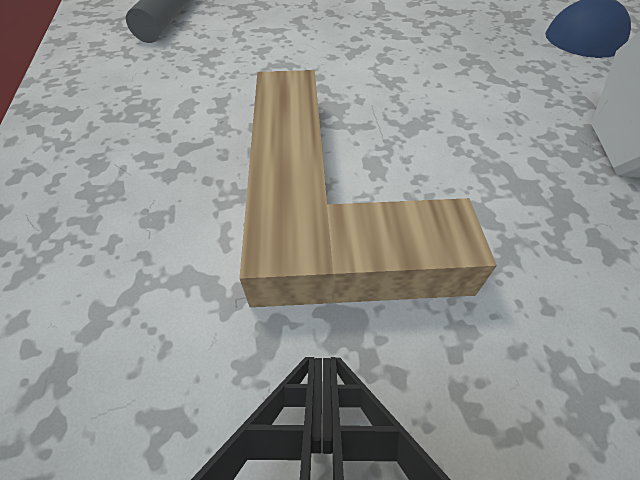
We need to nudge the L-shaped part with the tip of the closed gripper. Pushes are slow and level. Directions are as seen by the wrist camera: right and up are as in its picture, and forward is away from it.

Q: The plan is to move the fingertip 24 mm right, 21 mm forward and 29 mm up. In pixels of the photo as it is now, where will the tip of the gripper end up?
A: (391, 259)

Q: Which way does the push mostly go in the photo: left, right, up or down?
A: up

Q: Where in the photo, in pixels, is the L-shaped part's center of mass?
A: (317, 189)

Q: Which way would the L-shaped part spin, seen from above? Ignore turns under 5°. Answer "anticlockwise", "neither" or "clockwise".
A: anticlockwise

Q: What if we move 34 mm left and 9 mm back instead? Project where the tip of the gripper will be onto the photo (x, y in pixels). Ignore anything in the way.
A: (194, 374)

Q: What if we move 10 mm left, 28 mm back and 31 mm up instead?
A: (276, 258)

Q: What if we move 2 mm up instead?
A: (322, 354)

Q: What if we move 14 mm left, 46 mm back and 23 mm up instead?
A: (239, 318)

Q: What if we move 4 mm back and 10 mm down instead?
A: (322, 405)
